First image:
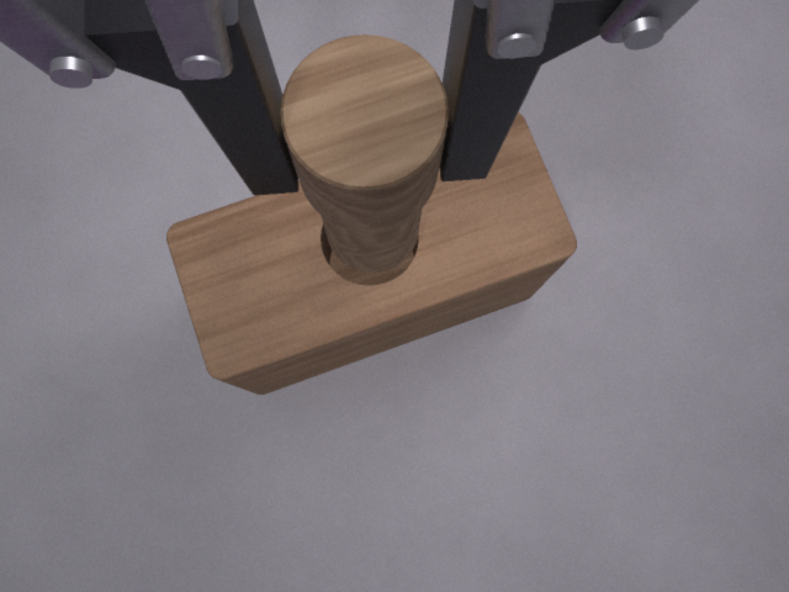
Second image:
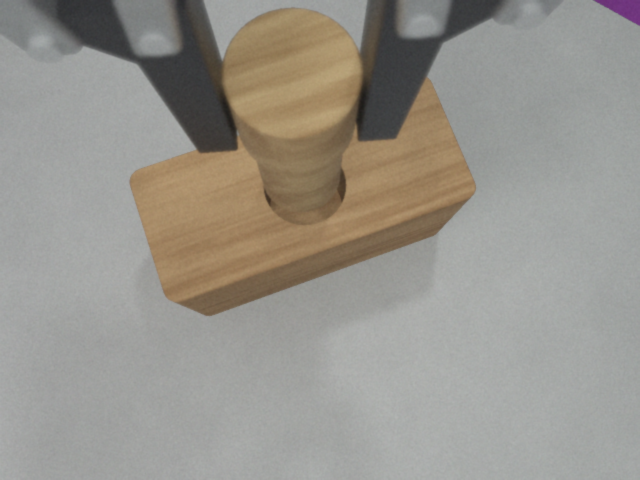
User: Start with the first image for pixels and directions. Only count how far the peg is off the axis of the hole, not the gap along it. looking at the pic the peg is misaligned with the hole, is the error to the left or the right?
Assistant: to the right
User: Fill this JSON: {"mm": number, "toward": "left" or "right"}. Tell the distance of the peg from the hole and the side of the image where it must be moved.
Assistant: {"mm": 1.0, "toward": "left"}
